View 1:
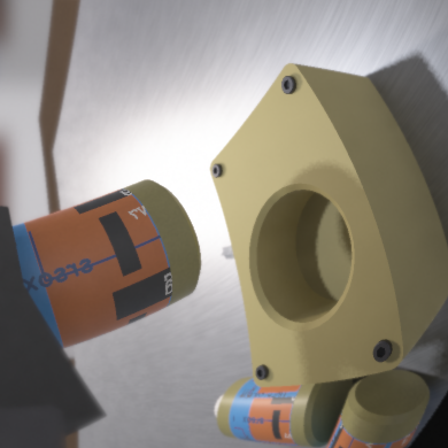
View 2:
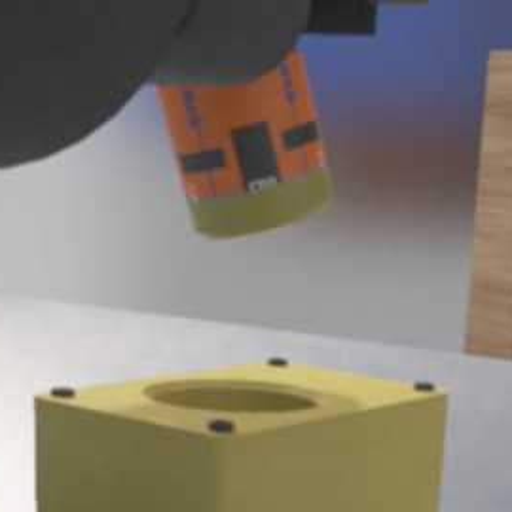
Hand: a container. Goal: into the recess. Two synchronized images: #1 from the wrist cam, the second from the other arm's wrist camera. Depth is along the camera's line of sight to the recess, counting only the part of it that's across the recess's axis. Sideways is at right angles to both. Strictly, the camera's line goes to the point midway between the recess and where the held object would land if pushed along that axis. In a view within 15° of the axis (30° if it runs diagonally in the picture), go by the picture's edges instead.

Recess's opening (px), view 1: (295, 259)
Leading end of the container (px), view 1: (170, 235)
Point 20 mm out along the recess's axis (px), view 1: (248, 275)
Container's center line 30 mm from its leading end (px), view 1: (61, 279)
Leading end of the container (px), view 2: (265, 221)
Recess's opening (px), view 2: (235, 394)
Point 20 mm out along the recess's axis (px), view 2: (239, 305)
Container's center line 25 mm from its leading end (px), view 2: (237, 109)
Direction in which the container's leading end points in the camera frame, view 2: [0.23, 0.90, 0.37]
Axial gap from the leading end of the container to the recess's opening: 37 mm
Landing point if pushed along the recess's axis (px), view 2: (259, 383)
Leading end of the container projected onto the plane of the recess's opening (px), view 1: (267, 218)
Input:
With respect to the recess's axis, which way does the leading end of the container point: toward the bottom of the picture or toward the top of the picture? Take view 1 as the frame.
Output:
Up
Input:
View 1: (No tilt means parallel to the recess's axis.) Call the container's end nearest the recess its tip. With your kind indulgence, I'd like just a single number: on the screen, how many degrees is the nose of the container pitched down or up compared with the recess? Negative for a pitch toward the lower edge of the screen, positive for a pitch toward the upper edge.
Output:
+16.0°
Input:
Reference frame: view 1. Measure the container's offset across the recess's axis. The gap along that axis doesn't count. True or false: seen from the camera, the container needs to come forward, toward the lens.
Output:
True
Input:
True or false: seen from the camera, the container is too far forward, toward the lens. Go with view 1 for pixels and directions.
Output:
False
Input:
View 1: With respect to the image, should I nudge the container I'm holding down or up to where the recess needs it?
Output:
down
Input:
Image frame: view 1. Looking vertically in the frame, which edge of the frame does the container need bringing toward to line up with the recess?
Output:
The bottom edge
